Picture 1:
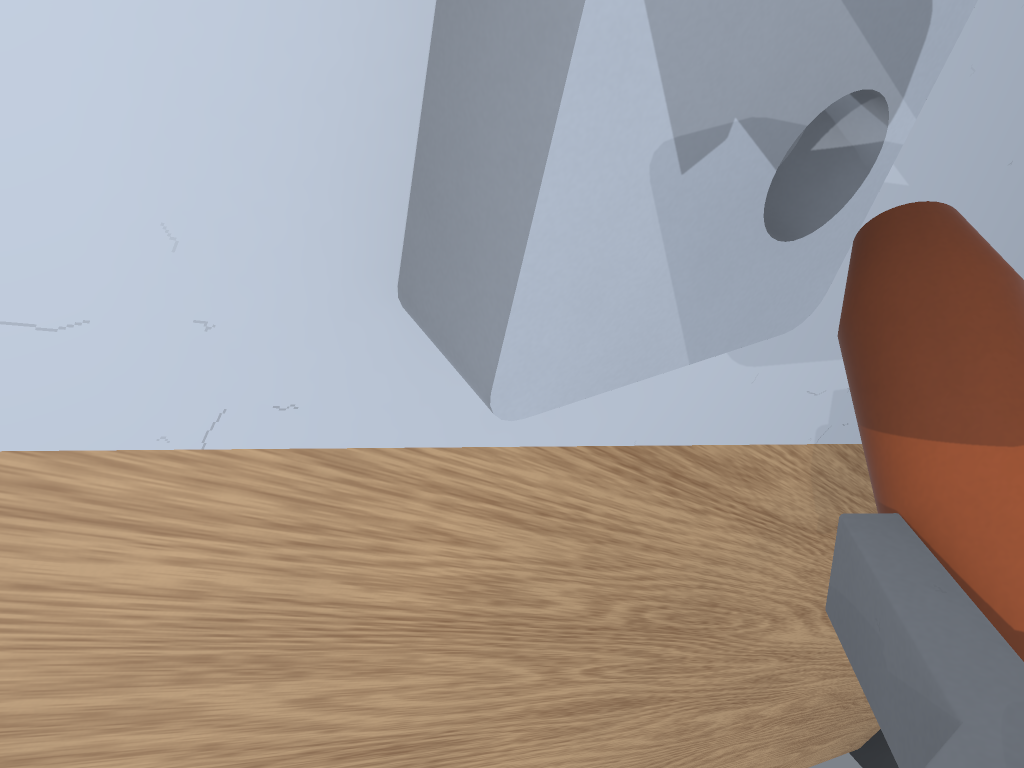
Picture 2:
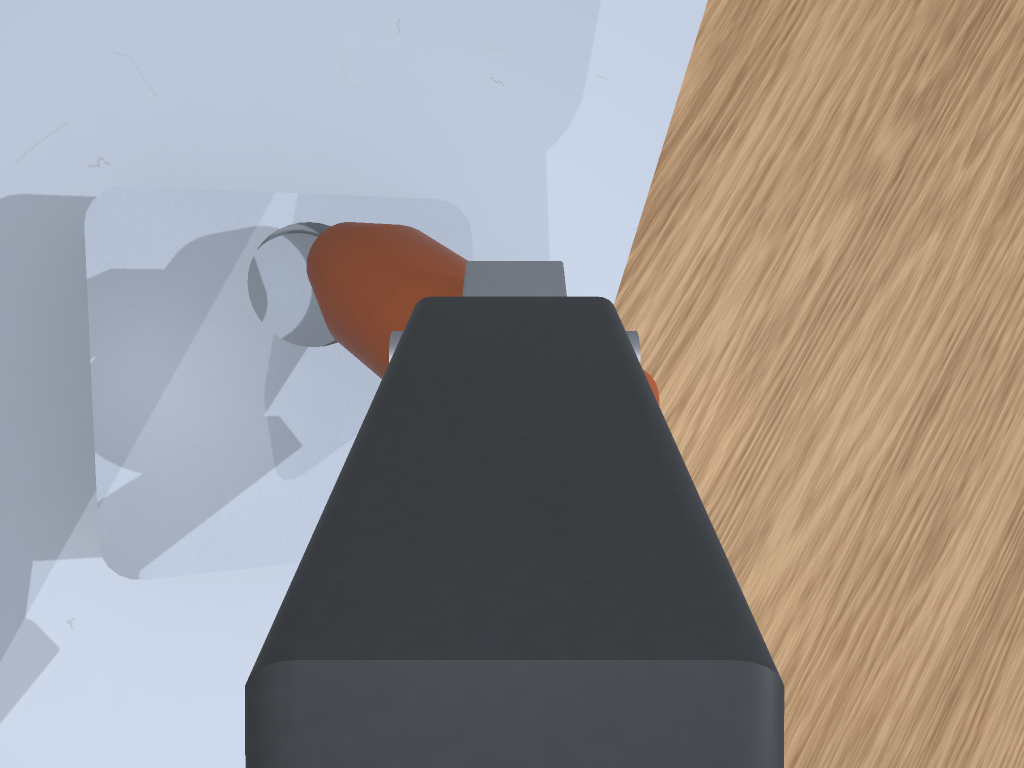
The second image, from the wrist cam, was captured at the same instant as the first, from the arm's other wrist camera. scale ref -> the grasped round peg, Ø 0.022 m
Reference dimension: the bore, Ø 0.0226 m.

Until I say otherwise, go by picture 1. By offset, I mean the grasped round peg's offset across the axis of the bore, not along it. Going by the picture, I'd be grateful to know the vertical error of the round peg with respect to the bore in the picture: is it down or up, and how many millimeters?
Down, 1.5 mm
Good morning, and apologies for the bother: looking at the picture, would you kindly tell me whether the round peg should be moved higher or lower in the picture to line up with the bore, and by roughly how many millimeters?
Higher, by 1.5 mm
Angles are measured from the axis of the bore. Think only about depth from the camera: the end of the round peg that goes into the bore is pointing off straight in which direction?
Away from the camera
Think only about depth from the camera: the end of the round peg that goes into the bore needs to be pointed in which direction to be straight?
Toward the camera
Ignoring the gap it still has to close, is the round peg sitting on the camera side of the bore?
No
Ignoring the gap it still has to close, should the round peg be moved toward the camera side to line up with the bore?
Yes
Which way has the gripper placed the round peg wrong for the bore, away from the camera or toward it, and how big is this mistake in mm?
Away from the camera, 3.7 mm.
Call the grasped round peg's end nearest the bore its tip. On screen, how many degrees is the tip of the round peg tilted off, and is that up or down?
29°, up
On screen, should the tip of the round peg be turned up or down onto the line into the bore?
down
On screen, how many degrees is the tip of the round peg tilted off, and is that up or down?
29°, up
